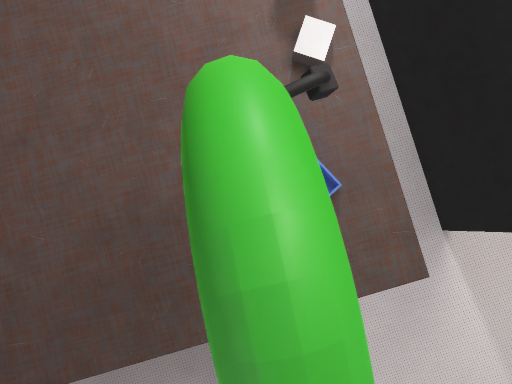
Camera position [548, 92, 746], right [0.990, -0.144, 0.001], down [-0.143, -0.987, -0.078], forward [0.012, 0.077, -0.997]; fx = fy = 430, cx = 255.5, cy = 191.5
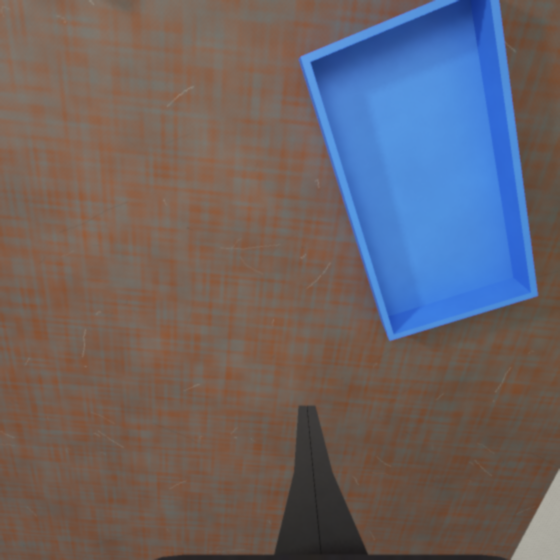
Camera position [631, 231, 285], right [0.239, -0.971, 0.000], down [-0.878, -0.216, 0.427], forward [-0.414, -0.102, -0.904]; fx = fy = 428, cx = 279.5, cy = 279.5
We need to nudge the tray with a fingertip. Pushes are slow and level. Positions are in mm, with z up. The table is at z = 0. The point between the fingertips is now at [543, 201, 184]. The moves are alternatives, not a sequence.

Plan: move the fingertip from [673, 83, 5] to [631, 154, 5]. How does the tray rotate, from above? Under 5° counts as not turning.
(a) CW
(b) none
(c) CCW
c

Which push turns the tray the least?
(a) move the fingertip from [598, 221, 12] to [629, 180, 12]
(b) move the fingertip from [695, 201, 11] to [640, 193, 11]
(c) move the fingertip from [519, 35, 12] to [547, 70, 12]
(c)

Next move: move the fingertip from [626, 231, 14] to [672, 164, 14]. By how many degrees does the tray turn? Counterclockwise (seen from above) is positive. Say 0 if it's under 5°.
-28

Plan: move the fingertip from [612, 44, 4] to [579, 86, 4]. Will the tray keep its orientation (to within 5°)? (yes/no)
no
